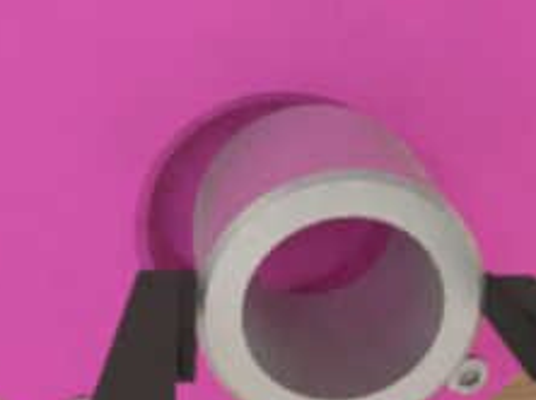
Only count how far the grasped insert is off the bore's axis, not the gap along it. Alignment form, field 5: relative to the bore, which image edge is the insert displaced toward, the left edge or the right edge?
Right edge
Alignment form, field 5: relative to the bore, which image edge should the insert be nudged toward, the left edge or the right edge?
Left edge
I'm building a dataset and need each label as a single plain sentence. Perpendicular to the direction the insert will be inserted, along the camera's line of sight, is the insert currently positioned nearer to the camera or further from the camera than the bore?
It is positioned nearer to the camera.
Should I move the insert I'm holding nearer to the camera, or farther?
I should move it farther.
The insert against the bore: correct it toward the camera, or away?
away
